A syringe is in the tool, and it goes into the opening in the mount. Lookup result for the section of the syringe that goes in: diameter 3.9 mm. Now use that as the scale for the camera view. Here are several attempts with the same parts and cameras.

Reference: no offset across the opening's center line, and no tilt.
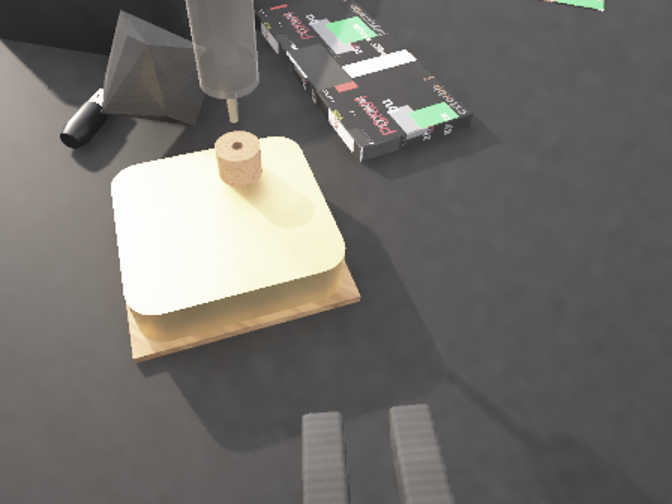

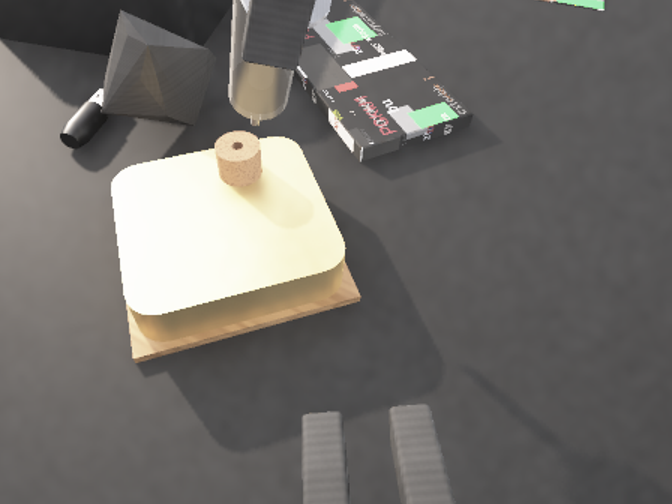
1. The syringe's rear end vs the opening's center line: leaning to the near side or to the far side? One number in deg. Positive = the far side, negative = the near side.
-19

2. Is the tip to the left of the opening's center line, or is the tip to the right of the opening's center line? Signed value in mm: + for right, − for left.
7
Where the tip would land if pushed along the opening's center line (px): (256, 145)
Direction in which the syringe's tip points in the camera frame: [-0.15, 0.38, 0.91]
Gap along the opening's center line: 11 mm

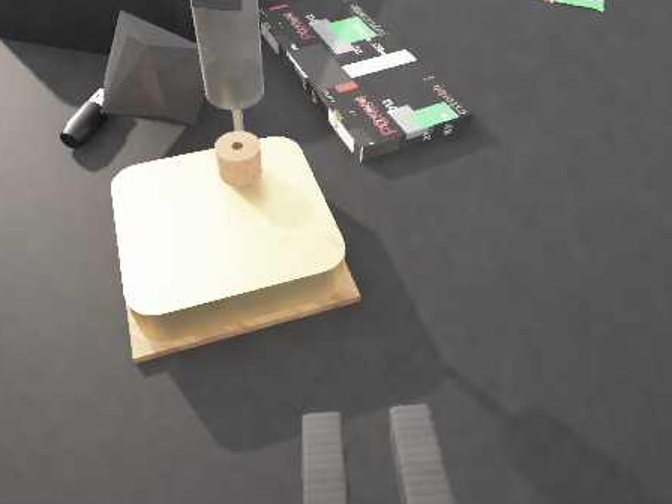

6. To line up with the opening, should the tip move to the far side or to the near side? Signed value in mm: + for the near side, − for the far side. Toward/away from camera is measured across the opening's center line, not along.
0

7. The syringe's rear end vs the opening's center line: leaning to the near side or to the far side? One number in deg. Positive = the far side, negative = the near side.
0

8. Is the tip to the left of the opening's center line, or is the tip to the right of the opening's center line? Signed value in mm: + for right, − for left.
1
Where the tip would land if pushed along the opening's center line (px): (241, 146)
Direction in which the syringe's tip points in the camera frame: [0.00, 0.64, 0.76]
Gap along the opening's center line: 8 mm

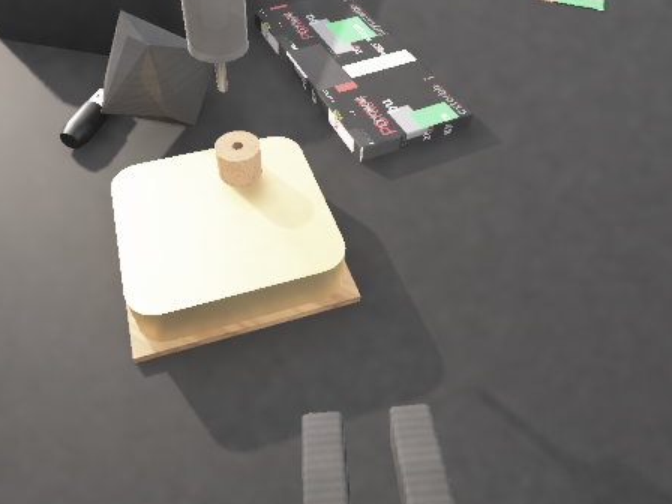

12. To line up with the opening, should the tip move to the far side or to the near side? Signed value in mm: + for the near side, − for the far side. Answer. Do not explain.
7

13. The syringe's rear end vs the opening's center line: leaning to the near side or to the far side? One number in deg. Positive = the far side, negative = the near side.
2

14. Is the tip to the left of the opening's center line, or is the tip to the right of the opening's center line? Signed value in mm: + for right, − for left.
-3
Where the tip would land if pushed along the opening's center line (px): (228, 134)
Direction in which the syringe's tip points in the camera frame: [-0.02, 0.67, 0.74]
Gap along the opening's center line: 20 mm

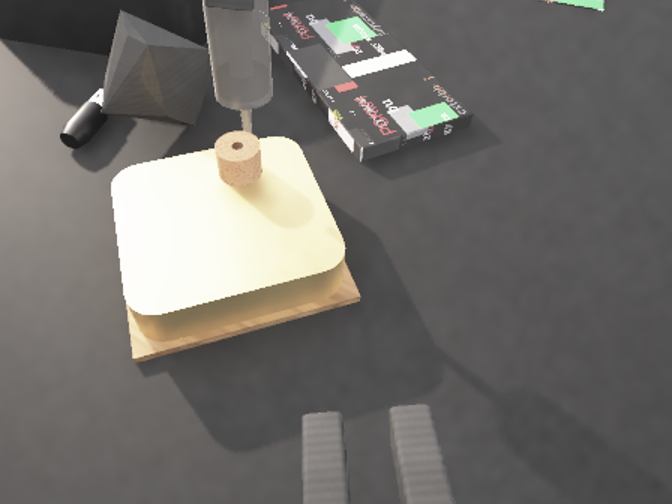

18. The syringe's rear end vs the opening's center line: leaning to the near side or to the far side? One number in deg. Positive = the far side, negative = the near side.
3

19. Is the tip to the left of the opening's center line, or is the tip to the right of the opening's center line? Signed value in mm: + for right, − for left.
4
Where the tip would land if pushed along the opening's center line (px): (249, 145)
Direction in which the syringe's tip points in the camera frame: [0.00, 0.69, 0.73]
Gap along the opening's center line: 6 mm

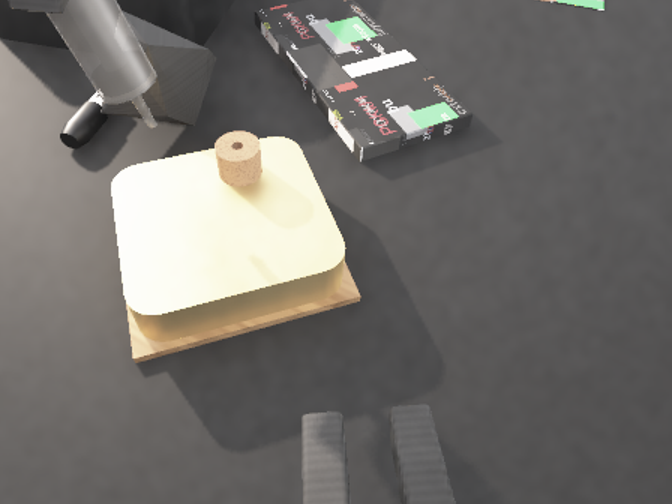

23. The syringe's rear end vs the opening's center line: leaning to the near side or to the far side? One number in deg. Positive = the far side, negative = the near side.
9

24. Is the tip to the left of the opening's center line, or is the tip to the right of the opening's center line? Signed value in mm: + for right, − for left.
-28
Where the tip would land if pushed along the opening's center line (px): (159, 150)
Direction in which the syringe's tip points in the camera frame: [0.29, 0.67, 0.68]
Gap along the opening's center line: 11 mm

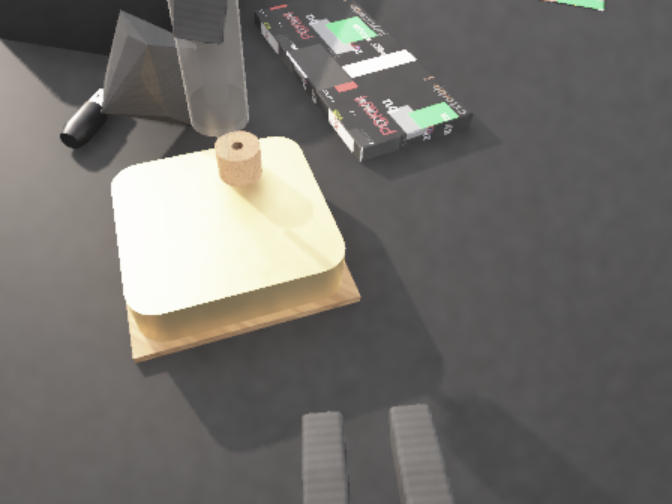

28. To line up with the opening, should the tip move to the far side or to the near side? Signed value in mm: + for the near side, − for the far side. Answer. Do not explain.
-6

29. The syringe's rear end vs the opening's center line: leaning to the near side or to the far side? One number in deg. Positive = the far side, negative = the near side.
2

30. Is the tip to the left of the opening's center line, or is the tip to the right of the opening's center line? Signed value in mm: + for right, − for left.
-5
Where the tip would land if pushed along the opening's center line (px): (225, 158)
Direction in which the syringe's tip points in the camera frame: [0.00, 0.67, 0.75]
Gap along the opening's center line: 2 mm

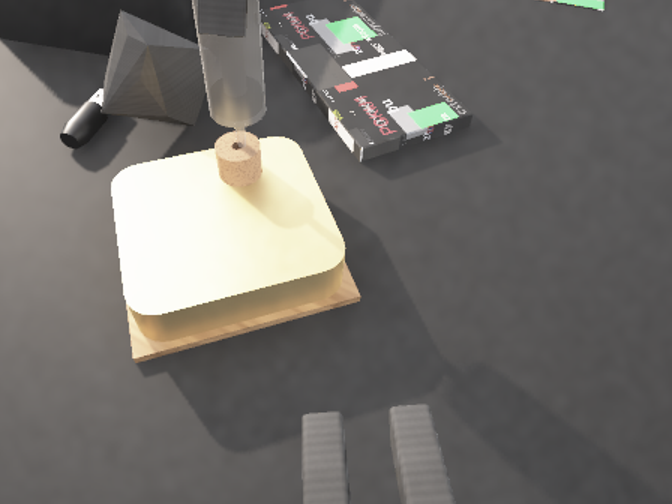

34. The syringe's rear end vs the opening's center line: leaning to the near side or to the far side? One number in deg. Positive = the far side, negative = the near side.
0

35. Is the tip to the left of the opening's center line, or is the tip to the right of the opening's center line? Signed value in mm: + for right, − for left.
2
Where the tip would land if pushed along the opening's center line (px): (242, 145)
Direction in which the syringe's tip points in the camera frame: [0.00, 0.65, 0.76]
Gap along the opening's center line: 0 mm
